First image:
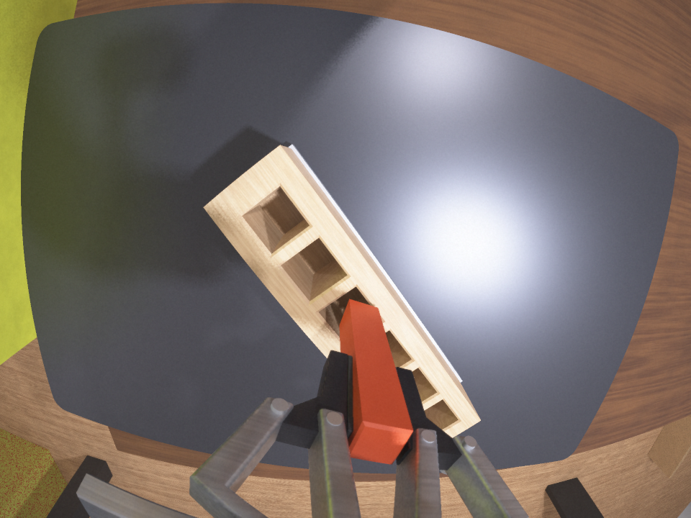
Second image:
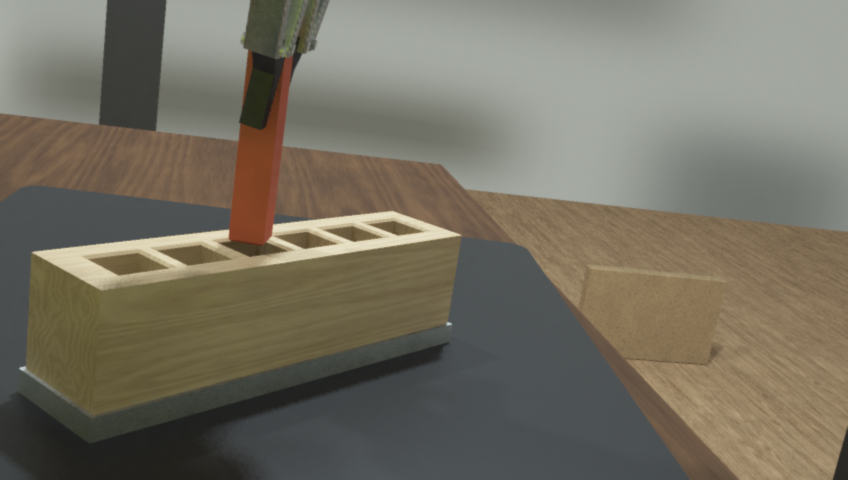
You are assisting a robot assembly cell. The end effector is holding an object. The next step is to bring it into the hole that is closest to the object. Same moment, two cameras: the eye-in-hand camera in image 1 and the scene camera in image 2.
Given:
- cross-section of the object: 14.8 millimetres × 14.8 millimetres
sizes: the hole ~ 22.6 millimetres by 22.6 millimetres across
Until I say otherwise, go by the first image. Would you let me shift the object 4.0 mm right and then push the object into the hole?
Not yet. That move goes the wrong way. Twist the object 35° clockwise, as seen from its tail end. Move the object 4.0 mm left. Then push it straight in.
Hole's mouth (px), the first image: [350, 317]
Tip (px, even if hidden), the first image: [358, 315]
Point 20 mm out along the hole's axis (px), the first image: [353, 336]
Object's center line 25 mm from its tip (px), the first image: [362, 340]
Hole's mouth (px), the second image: [253, 245]
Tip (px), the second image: [250, 239]
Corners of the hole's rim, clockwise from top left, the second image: [214, 240], [257, 235], [292, 249], [250, 255]
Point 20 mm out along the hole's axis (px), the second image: [258, 198]
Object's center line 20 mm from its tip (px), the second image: [255, 193]
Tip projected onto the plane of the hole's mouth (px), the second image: [249, 242]
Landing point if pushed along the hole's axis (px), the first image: [358, 314]
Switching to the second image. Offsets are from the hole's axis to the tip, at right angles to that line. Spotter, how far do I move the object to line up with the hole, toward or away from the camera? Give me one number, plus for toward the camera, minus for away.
+3.7 mm
